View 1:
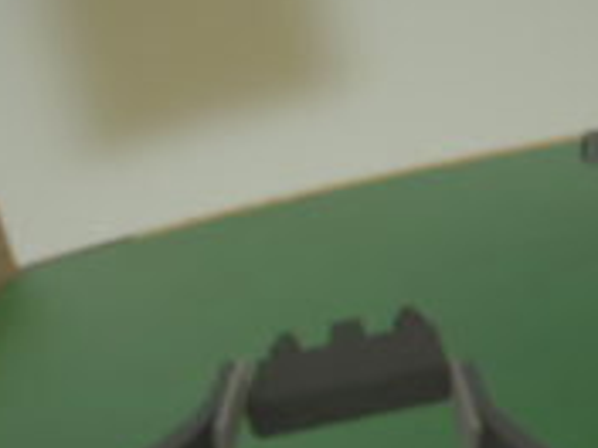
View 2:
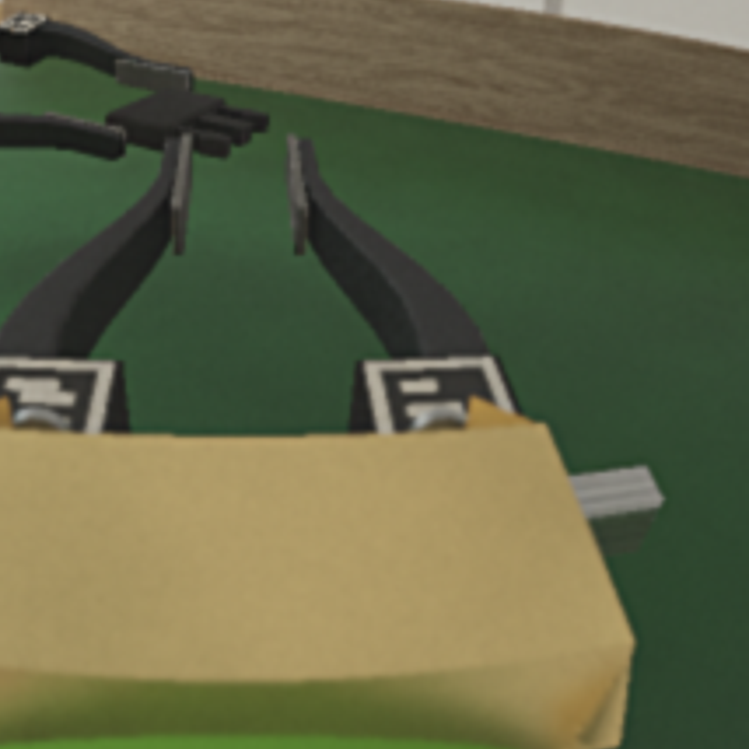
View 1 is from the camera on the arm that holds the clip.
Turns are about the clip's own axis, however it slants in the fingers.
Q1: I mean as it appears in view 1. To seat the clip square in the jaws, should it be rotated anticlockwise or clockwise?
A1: Clockwise

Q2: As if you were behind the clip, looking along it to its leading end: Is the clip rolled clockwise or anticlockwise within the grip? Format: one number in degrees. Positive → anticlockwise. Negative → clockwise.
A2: 13.2

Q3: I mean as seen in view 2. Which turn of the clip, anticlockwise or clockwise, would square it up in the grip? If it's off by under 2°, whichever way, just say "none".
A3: Anticlockwise

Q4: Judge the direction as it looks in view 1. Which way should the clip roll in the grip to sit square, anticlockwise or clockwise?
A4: Clockwise

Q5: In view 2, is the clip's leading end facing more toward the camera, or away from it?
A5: Toward

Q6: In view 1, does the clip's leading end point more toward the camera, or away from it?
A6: Away
